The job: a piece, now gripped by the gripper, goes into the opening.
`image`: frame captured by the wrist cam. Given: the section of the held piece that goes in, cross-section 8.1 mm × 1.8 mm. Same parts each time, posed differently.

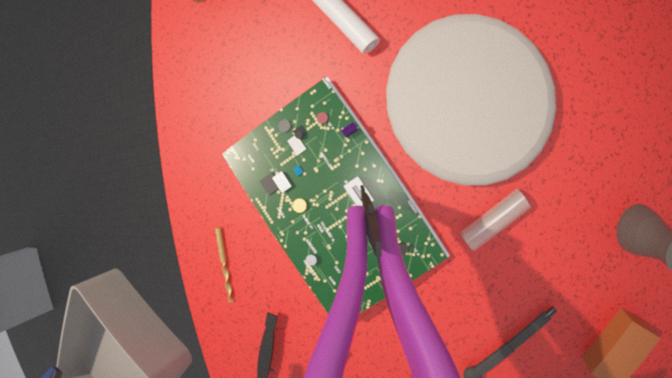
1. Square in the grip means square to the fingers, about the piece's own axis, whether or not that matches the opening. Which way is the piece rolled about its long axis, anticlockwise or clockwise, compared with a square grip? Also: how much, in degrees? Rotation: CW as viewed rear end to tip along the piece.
5° anticlockwise
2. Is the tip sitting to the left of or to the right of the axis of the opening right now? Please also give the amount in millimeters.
2.4 mm right
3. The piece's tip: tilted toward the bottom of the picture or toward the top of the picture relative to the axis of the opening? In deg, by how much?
12° up
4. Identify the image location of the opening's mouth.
(358,193)
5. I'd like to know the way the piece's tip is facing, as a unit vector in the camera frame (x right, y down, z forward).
[0.00, -0.23, 0.97]
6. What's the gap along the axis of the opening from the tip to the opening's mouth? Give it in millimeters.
Unclear when looking along the axis: roughly 5 to 25 mm. A look from the side would help.

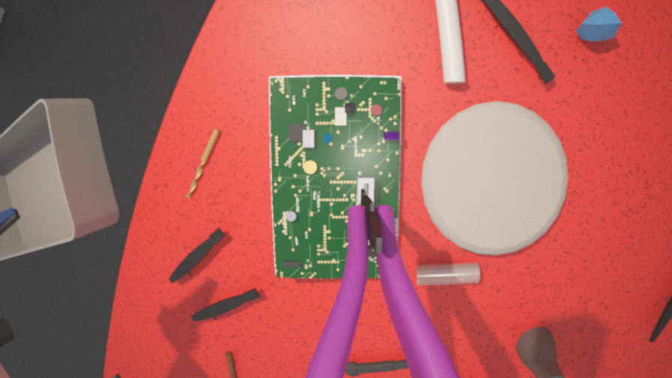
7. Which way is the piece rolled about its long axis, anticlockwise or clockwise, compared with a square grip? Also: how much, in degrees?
0°
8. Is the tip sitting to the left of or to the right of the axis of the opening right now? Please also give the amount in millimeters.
3.8 mm left
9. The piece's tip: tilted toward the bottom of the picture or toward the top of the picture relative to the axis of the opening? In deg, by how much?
0°
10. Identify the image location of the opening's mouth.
(365,191)
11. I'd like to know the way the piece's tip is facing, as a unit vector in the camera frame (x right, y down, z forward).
[0.00, -0.19, 0.98]
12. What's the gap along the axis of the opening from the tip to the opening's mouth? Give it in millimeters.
Unclear when looking along the axis: roughly 19 to 41 mm. A look from the side would help.

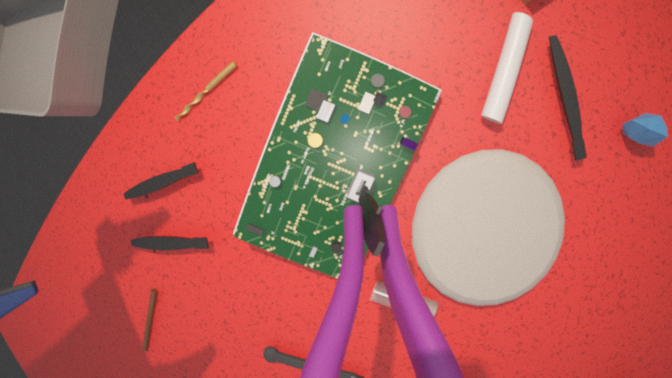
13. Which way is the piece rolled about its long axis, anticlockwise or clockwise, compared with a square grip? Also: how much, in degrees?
23° clockwise
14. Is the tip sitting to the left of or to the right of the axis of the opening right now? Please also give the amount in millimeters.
0.4 mm right
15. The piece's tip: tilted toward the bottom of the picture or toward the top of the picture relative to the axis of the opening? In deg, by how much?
0°
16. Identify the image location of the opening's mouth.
(360,187)
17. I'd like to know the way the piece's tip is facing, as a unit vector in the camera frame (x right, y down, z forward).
[0.00, -0.23, 0.97]
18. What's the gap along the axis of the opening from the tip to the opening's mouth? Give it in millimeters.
Unclear when looking along the axis: roughly 5 to 26 mm. A look from the side would help.

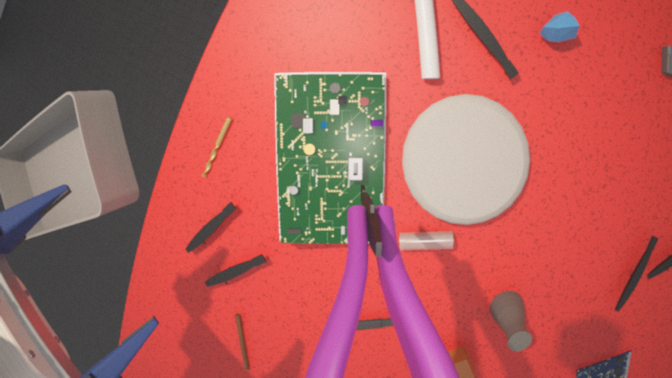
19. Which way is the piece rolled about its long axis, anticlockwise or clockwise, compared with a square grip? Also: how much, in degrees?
0°
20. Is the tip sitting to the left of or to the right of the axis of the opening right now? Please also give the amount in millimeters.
0.0 mm
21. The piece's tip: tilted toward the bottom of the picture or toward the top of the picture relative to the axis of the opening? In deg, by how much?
0°
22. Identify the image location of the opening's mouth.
(355,169)
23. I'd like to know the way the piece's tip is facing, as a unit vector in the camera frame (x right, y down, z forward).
[0.00, -0.23, 0.97]
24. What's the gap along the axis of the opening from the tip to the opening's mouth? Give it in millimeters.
Unclear when looking along the axis: roughly 64 to 90 mm. A look from the side would help.

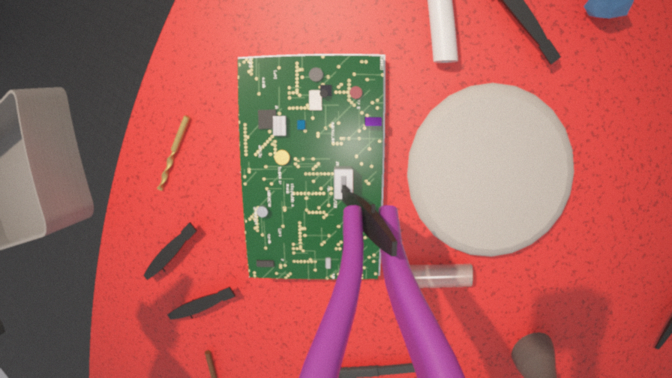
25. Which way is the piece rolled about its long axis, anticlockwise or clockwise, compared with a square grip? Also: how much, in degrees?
0°
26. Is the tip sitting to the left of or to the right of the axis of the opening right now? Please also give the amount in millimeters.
0.1 mm left
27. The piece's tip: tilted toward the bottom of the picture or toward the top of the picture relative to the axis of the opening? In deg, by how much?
0°
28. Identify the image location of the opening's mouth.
(343,184)
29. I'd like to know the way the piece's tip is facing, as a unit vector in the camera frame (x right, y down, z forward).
[-0.20, -0.23, 0.95]
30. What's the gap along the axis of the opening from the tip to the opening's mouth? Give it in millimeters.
Unclear when looking along the axis: roughly 0 to 18 mm. A look from the side would help.

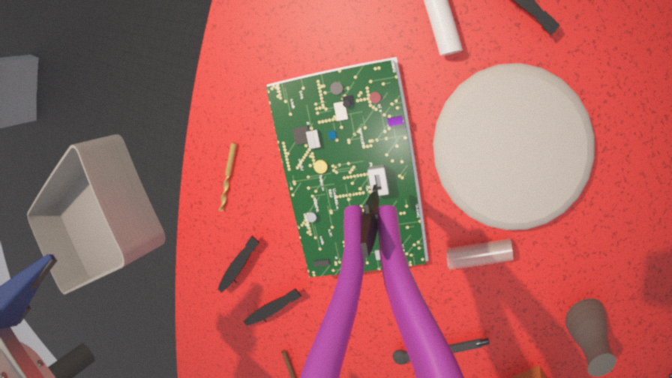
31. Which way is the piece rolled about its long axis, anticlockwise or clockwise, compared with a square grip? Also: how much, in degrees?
11° anticlockwise
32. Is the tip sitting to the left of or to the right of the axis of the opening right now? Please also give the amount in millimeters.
0.1 mm left
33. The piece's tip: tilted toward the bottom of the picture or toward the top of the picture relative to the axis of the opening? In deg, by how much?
0°
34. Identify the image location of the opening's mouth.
(378,182)
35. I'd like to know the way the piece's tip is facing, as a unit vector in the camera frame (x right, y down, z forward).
[0.16, -0.24, 0.96]
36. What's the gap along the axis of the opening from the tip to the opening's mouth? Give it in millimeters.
Unclear when looking along the axis: roughly 16 to 37 mm. A look from the side would help.

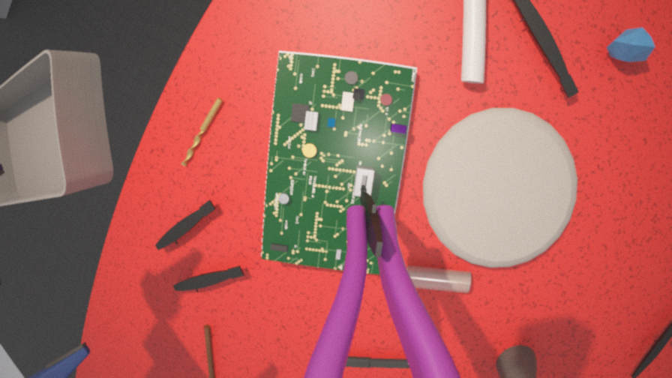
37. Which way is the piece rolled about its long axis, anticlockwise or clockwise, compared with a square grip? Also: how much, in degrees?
6° clockwise
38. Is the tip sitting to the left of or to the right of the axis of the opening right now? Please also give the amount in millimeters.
1.3 mm left
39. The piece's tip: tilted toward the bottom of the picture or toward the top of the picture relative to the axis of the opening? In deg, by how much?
1° down
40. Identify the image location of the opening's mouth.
(364,183)
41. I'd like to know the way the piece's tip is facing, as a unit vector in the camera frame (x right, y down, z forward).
[0.00, -0.23, 0.97]
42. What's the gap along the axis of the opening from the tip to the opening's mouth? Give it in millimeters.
Unclear when looking along the axis: roughly 11 to 31 mm. A look from the side would help.

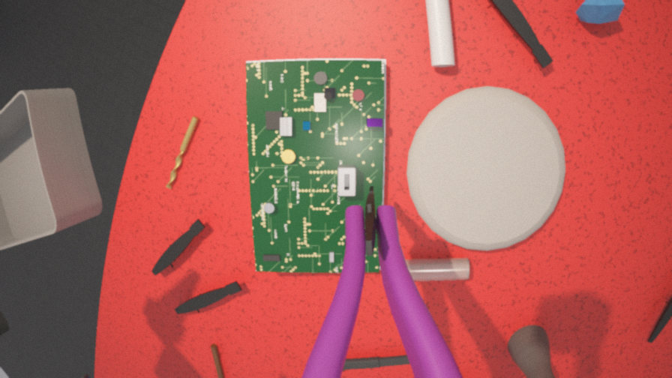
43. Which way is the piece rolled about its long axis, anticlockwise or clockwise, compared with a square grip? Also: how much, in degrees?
5° anticlockwise
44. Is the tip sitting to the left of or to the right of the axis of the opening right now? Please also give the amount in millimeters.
12.8 mm right
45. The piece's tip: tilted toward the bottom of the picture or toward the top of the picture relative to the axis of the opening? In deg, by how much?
1° down
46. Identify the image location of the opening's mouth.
(346,182)
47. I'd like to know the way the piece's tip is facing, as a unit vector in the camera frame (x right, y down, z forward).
[0.11, -0.22, 0.97]
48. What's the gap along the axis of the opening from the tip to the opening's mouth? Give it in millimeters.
Unclear when looking along the axis: roughly 9 to 29 mm. A look from the side would help.
